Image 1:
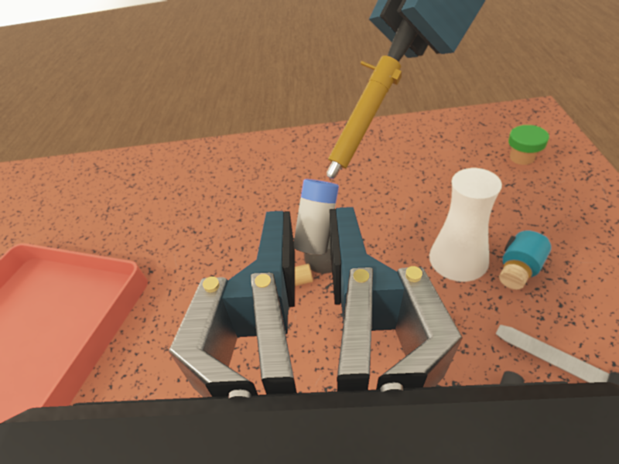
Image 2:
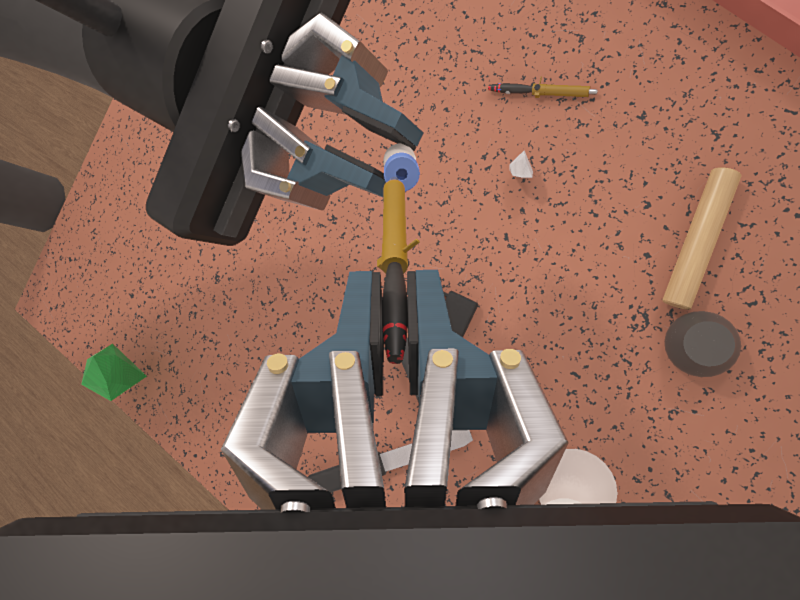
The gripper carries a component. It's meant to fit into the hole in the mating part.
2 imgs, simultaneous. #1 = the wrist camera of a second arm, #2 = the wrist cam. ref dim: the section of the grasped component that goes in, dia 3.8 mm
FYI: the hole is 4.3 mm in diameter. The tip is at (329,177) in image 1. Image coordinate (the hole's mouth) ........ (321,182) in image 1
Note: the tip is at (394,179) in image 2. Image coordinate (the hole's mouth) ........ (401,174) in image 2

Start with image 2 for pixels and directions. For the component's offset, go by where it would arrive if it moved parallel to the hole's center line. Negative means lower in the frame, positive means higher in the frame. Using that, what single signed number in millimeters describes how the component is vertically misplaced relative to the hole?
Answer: -1.4 mm
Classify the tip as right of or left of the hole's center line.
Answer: Left
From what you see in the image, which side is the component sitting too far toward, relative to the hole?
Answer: The left
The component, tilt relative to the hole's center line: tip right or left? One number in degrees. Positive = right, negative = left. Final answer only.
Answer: 1
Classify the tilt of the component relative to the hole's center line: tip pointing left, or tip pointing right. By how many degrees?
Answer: Right, 1 degree
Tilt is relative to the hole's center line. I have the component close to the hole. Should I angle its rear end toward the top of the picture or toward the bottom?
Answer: Top
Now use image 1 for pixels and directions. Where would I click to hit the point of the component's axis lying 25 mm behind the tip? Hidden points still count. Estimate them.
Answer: (363,115)
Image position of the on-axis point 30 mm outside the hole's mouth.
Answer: (336,97)
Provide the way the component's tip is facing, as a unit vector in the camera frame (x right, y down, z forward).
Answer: [-0.47, 0.88, 0.05]
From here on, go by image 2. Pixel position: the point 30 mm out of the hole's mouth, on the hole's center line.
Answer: (405,196)
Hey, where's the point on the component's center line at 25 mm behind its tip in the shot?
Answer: (394,223)
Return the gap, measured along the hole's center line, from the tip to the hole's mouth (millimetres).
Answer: 2.3 mm
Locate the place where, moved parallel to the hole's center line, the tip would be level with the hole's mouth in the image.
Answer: (394,178)
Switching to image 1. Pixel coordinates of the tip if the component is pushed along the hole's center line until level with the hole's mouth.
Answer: (328,183)
